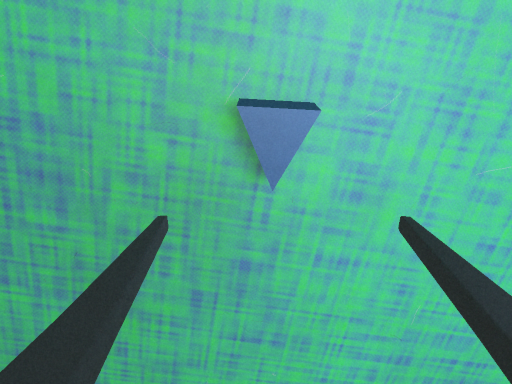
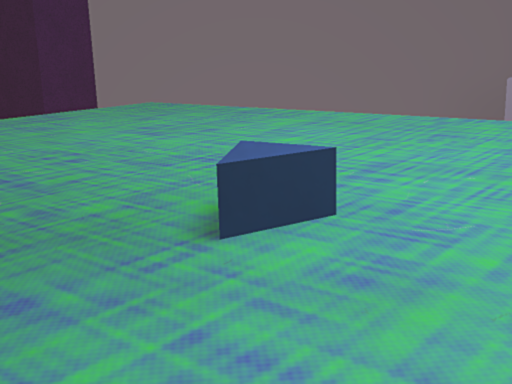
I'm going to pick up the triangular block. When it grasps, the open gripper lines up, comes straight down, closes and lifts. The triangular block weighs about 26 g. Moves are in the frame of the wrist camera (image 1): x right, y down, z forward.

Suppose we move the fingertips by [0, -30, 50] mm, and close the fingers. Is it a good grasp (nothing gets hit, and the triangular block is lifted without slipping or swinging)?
No

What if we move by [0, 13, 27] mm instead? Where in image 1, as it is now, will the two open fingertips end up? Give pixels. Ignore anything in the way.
[182, 244] and [375, 245]

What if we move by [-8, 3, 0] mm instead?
[148, 228] and [379, 228]

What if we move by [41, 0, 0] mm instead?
[270, 221] and [501, 222]

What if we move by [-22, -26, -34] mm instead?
[67, 145] and [372, 145]
